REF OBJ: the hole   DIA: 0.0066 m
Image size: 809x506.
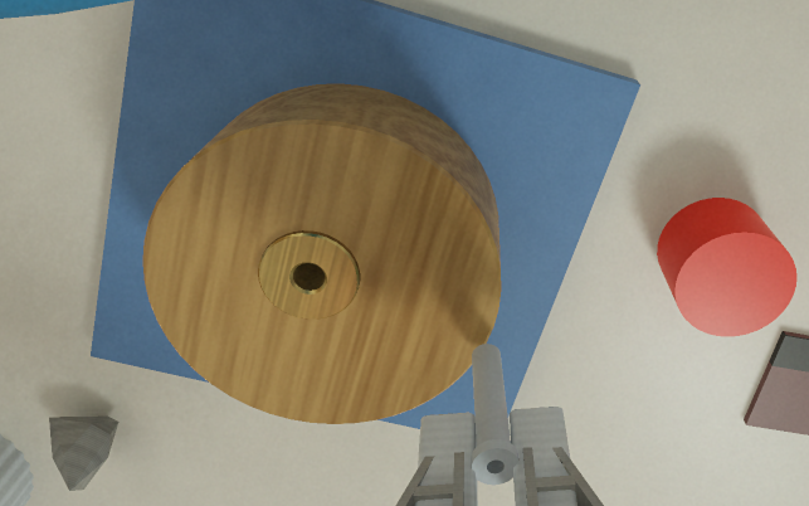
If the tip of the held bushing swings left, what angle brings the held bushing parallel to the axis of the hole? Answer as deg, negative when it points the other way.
-3
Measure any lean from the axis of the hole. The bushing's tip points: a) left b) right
a
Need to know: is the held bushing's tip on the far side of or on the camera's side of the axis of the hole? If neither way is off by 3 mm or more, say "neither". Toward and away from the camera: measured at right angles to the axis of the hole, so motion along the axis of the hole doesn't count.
Far side
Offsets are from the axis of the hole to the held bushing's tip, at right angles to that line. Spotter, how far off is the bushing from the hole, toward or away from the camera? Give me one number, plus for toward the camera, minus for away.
-10.3 mm
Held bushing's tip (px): (486,355)
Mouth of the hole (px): (308,278)
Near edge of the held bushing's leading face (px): (489,343)
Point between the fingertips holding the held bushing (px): (492,424)
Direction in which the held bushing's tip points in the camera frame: [-0.08, -0.35, 0.93]
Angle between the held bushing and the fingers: 7°
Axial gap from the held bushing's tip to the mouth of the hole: 2.0 mm
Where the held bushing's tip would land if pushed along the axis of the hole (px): (486,349)
